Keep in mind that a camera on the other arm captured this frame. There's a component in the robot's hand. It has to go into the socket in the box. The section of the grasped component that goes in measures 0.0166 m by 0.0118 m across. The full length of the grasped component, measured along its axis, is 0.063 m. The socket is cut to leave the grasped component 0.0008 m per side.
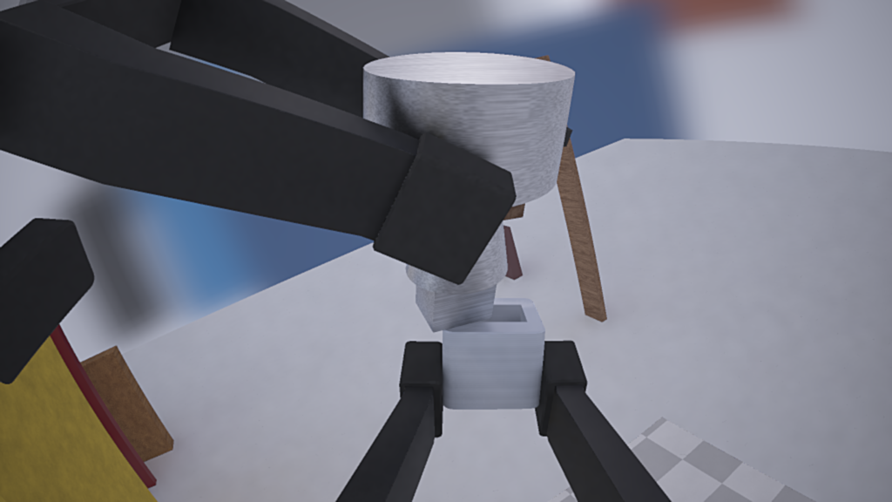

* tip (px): (452, 311)
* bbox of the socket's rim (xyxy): [458, 304, 527, 322]
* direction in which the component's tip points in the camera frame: [-0.07, 0.83, 0.55]
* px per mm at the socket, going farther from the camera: 1.3
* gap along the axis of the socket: 0.27 cm
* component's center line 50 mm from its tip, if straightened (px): (453, 116)
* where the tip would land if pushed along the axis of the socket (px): (452, 321)
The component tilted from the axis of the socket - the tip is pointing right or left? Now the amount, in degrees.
left, 5°
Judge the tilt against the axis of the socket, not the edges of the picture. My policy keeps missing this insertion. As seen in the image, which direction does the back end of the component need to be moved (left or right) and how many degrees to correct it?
Left, 5 degrees
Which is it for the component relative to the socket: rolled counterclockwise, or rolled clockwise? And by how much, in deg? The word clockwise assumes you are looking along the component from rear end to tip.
counterclockwise, 25°
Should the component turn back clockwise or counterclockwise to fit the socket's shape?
clockwise
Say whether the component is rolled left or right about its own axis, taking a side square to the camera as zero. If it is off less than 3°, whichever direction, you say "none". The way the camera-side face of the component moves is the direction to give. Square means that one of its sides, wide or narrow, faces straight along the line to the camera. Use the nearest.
right
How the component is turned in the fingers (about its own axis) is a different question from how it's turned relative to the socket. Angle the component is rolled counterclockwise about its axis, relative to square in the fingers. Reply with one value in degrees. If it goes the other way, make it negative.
+25
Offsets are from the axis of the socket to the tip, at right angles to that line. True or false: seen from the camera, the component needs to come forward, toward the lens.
False
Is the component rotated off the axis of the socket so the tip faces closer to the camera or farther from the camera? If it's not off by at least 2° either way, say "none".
farther
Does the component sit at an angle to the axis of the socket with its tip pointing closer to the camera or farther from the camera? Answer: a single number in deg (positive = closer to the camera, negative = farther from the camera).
-20
